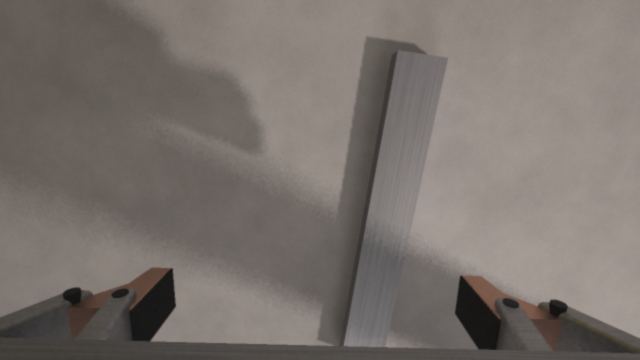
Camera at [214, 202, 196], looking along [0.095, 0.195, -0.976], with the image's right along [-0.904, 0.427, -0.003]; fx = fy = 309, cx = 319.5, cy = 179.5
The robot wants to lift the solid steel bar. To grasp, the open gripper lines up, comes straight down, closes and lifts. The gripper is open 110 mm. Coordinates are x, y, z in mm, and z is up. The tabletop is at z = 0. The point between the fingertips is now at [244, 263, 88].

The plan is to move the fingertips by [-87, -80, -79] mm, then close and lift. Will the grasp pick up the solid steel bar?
No

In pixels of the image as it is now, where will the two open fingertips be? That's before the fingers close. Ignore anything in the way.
[299, 33] and [495, 39]

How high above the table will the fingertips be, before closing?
10 mm

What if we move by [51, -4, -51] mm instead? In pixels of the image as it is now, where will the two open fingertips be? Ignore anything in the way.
[134, 266] and [329, 271]

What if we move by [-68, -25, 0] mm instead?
[303, 155] and [615, 163]

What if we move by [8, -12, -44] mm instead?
[188, 227] and [399, 233]

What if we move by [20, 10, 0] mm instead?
[145, 327] and [419, 334]

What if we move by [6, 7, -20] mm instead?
[191, 280] and [431, 286]

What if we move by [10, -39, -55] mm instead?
[168, 180] and [371, 185]

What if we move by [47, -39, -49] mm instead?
[104, 210] and [310, 215]
